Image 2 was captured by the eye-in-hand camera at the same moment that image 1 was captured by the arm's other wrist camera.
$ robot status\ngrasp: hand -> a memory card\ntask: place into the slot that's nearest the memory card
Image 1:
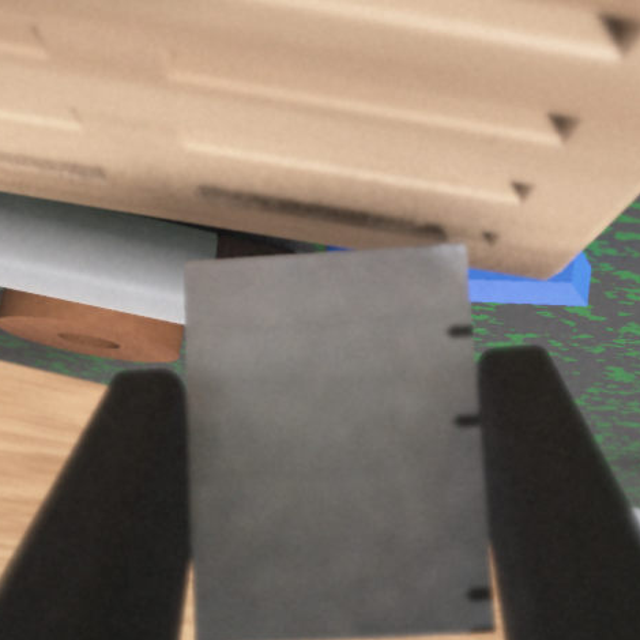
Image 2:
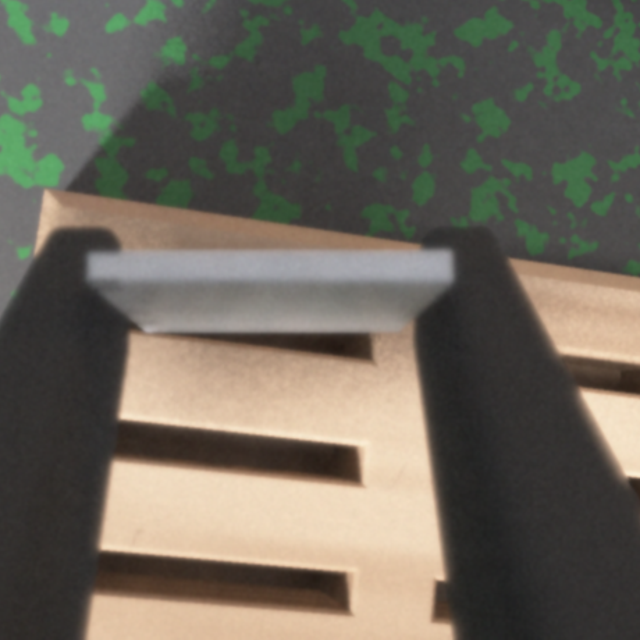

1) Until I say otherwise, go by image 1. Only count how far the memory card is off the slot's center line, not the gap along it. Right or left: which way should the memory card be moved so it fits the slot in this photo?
right
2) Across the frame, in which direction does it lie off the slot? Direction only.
left
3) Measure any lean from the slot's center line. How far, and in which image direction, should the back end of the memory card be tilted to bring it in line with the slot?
12° to the left
